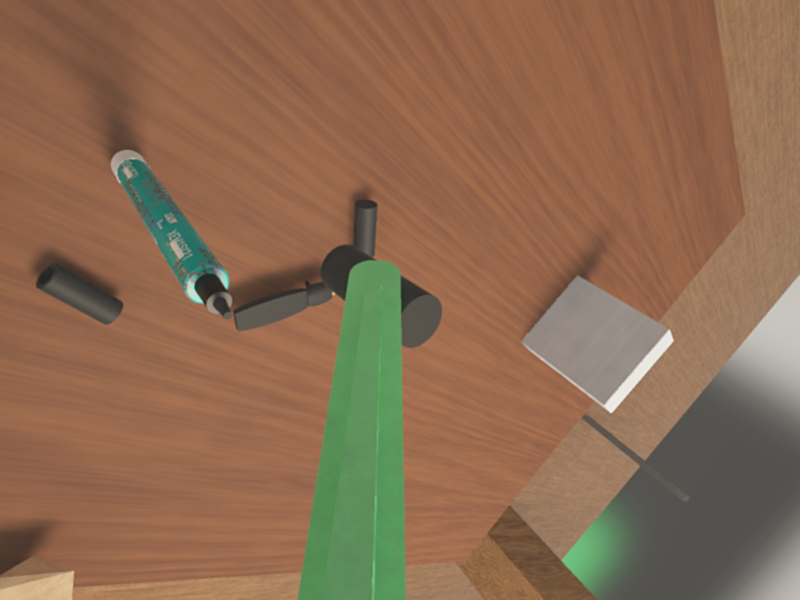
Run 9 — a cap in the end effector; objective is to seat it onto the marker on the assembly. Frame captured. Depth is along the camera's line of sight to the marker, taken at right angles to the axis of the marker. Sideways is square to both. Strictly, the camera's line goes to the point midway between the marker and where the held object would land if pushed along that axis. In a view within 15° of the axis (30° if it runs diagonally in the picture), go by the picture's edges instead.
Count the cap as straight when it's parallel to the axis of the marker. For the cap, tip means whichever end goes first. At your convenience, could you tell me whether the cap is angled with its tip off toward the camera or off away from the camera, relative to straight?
Away

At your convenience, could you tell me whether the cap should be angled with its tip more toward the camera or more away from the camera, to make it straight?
Toward

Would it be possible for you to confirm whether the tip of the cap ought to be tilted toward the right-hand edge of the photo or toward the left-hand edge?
It ought to be tilted toward the right-hand edge.

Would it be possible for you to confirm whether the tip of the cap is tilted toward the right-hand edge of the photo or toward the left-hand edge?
It is tilted toward the left-hand edge.
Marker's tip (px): x=228, y=315
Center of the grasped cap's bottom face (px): x=341, y=267
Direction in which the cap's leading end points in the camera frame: [-0.61, -0.41, 0.68]

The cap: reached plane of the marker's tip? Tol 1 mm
No
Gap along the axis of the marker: 10.7 mm
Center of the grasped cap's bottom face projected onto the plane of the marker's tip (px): x=320, y=248
